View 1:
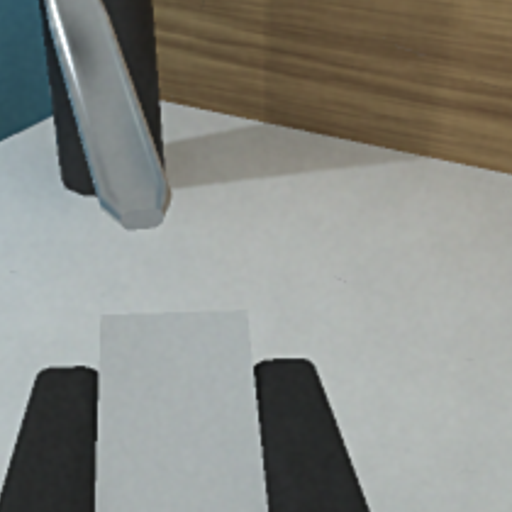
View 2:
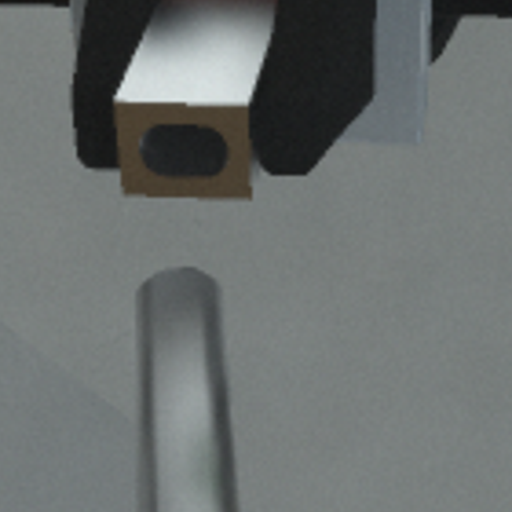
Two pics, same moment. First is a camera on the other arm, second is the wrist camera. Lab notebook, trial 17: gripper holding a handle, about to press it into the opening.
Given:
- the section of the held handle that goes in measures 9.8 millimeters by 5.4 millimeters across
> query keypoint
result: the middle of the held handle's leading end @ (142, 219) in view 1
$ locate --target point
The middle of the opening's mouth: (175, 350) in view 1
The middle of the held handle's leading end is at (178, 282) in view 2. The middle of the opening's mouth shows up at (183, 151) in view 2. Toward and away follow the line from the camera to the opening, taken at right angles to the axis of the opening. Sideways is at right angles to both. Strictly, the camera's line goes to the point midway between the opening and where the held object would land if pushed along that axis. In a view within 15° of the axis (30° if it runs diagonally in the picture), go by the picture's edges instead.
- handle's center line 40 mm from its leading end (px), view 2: (187, 482)

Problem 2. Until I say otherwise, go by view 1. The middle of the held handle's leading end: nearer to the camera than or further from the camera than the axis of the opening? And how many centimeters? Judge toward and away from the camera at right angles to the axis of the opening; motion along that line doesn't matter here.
further, 0.23 cm

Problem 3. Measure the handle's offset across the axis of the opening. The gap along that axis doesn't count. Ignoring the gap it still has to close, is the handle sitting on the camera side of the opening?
No
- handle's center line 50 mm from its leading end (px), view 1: (82, 31)
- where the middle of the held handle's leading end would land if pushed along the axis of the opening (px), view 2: (215, 170)
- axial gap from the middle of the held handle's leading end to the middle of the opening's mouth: 2.78 cm
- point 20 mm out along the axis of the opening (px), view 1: (171, 241)

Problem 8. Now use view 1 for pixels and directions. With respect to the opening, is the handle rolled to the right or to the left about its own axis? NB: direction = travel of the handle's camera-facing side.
right
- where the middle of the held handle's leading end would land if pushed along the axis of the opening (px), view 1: (143, 366)

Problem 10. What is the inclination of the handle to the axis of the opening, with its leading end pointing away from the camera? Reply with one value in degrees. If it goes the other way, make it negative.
1
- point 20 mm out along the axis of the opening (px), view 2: (155, 228)

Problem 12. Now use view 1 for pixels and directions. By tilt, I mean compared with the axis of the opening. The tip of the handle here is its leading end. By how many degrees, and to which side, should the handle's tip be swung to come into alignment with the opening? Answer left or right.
11 degrees, left

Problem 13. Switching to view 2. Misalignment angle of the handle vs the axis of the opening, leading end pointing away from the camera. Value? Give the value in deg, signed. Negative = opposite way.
5

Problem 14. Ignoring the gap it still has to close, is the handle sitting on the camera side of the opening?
No

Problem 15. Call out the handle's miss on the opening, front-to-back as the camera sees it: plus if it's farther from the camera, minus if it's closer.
+0.6 mm
